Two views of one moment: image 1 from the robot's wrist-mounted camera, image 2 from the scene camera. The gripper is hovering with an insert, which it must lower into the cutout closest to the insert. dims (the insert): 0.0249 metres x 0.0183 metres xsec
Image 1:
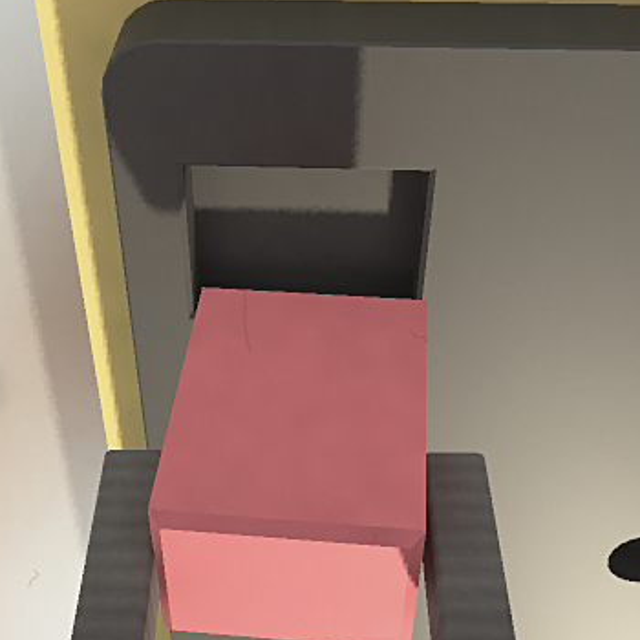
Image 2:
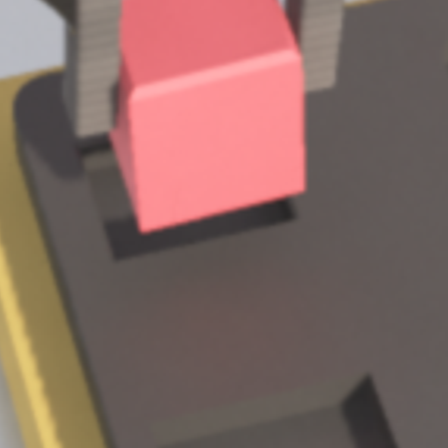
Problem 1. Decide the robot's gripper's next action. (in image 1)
Swing the insert's tail end 3° right, pivoting on its leading end. Move the insert 0.17 cm left and 0.61 cm to the near side. Then slide it straight in.
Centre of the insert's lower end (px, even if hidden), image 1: [312, 348]
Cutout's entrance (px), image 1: [304, 248]
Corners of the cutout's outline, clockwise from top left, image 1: [181, 168], [430, 173], [414, 321], [193, 314]
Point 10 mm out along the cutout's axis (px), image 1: [300, 300]
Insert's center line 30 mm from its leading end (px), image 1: [289, 551]
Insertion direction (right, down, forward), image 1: [0.07, -0.68, 0.73]
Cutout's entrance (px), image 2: [185, 181]
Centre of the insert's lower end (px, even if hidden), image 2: [206, 167]
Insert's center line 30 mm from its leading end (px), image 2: [198, 46]
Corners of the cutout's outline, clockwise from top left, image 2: [78, 146], [254, 106], [294, 216], [114, 257]
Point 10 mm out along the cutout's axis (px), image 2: [185, 142]
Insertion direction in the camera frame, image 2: [0.03, 0.60, 0.80]
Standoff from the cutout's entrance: 1.13 cm
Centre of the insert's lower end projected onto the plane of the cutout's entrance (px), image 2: [206, 210]
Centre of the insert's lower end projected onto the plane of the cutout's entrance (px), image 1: [315, 289]
